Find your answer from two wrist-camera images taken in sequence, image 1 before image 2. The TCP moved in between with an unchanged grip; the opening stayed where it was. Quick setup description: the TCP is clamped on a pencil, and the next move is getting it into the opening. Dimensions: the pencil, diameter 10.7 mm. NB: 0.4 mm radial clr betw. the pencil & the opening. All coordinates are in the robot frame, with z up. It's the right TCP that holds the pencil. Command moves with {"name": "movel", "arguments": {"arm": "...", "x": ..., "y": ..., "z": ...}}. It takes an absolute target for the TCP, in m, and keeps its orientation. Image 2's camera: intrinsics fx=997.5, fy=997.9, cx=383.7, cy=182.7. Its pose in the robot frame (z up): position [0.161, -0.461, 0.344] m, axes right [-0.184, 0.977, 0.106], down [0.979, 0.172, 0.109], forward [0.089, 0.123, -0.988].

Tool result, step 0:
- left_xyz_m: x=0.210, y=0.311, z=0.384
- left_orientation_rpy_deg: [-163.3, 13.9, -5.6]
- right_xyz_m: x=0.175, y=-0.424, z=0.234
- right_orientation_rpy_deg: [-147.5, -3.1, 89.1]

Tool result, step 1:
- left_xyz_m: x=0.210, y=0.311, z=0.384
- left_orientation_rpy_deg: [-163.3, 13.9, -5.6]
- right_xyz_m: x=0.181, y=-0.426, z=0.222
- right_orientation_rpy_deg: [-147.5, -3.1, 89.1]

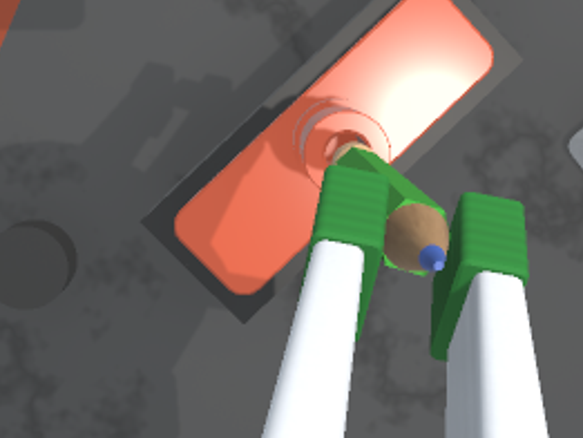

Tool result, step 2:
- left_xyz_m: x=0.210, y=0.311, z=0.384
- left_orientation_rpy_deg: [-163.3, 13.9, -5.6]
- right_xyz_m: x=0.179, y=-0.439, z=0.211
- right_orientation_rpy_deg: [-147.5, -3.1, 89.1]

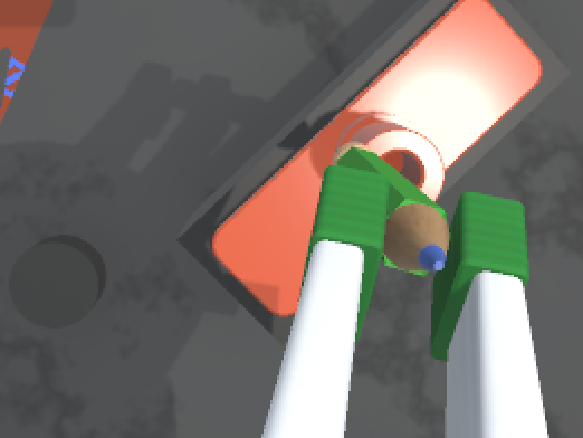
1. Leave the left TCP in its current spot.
{"name": "movel", "arguments": {"arm": "left", "x": 0.210, "y": 0.311, "z": 0.384}}
